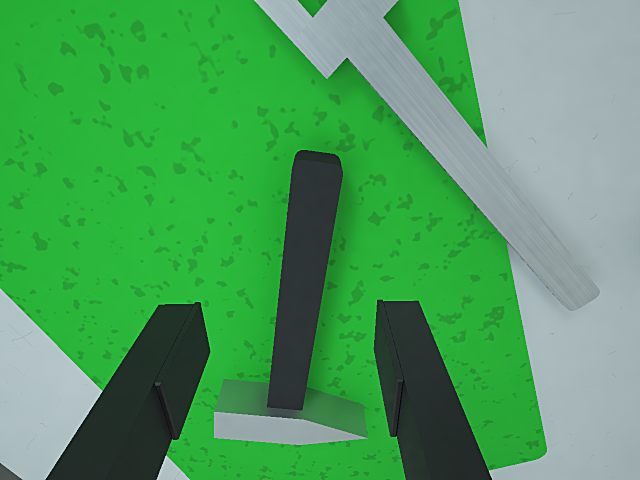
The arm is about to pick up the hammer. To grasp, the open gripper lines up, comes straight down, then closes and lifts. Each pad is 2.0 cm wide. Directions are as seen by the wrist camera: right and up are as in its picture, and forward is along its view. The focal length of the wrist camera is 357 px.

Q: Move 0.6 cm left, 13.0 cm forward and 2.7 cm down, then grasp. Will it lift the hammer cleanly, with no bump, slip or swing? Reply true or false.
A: false

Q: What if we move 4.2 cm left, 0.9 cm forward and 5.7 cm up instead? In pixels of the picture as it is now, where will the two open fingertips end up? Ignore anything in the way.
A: (90, 152) and (246, 150)

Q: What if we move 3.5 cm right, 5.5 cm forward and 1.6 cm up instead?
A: (318, 263) and (431, 262)

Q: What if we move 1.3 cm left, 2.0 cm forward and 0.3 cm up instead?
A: (189, 305) and (332, 303)
